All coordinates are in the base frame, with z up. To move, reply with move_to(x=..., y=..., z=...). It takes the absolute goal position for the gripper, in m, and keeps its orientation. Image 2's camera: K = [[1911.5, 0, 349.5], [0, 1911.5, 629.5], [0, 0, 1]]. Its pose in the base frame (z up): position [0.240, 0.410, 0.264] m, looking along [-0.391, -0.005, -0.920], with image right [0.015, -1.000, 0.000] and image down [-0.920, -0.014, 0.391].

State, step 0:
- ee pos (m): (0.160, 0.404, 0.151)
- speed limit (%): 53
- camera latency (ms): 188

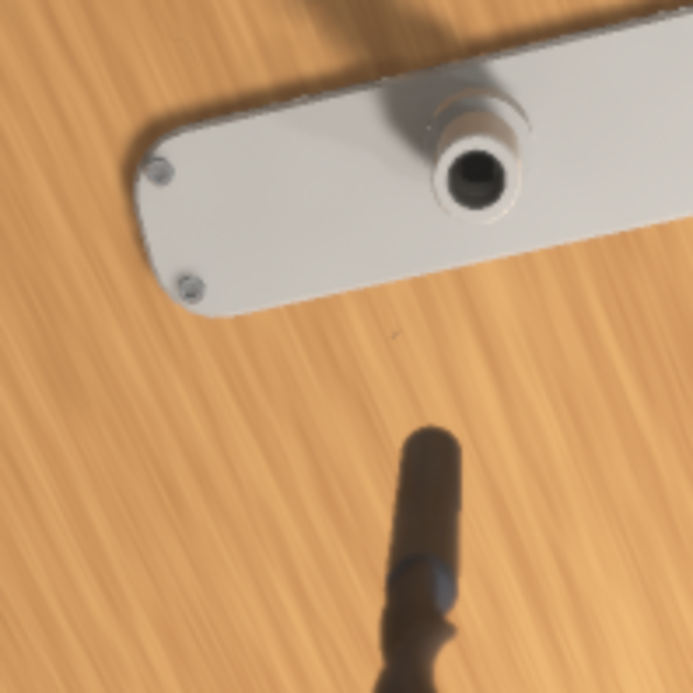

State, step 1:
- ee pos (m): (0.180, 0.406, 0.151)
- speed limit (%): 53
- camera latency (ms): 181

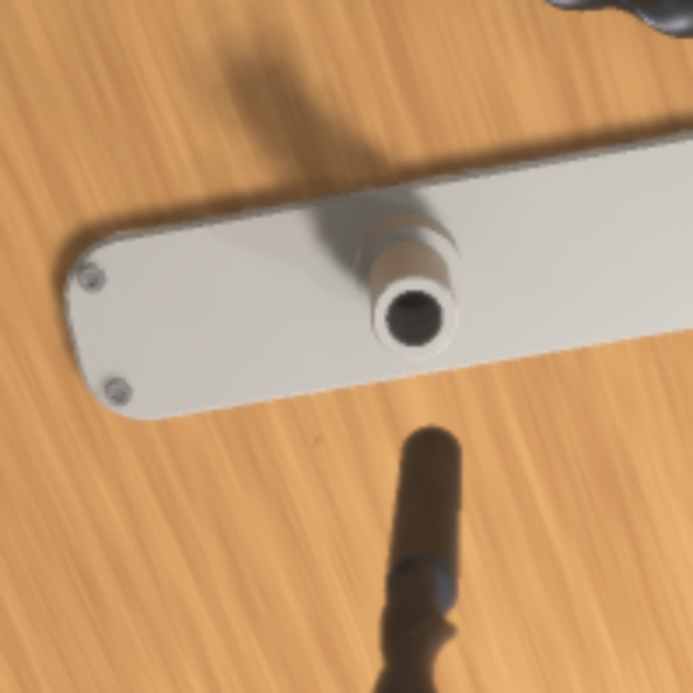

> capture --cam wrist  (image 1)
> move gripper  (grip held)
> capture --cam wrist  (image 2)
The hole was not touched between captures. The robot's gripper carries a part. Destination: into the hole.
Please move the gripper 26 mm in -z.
move_to(x=0.180, y=0.406, z=0.125)
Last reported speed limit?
53%
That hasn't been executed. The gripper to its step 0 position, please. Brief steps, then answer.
Now at (0.180, 0.406, 0.151)
Move by (-0.020, -0.002, 0.000)
x: 0.180 - 0.020 = 0.160
y: 0.406 - 0.002 = 0.404
z: 0.151 + 0.000 = 0.151
Answer: move_to(x=0.160, y=0.404, z=0.151)
